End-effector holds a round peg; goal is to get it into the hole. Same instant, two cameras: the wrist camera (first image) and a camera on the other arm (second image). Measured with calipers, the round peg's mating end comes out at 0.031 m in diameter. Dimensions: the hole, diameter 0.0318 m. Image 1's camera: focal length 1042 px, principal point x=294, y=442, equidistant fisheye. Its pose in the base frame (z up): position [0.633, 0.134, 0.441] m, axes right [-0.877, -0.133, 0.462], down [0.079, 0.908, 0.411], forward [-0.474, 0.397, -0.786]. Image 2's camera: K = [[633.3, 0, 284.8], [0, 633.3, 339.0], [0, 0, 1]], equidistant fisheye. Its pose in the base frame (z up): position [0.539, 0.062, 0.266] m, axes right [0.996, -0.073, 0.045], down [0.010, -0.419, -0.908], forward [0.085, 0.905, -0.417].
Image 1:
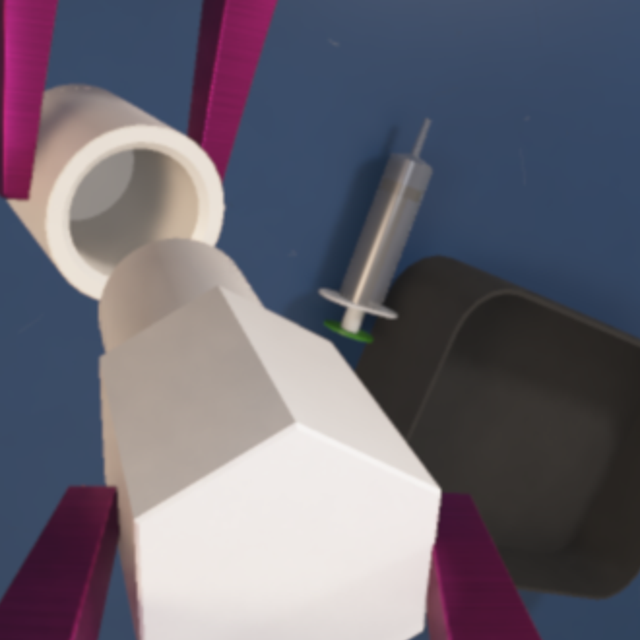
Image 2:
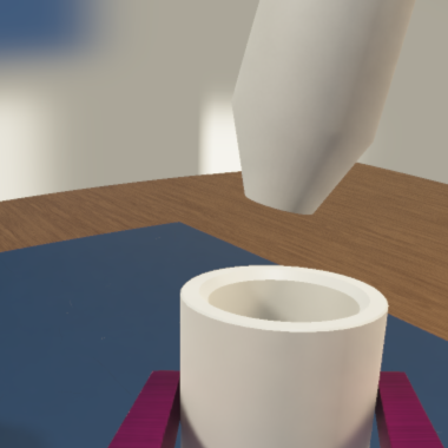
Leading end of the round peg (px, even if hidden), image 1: x=162, y=282
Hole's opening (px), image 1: x=137, y=217
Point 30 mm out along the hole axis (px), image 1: x=182, y=257
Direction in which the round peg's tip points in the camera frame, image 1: [-0.25, -0.45, 0.86]
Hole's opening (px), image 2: x=284, y=292
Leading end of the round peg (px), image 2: x=279, y=203
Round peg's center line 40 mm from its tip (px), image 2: x=330, y=25
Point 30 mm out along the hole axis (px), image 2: x=294, y=147
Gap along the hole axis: 17 mm
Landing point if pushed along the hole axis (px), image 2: x=274, y=278
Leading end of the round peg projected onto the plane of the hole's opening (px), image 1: x=138, y=258

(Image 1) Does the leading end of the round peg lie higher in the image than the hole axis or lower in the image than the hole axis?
Lower

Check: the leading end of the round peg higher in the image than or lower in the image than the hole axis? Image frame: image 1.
Lower

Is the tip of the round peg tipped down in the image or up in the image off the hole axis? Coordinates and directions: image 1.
Down

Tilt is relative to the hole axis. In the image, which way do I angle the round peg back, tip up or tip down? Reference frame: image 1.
Tip up

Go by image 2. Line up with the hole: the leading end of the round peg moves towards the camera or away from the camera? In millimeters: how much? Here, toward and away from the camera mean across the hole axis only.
Towards, 10 mm
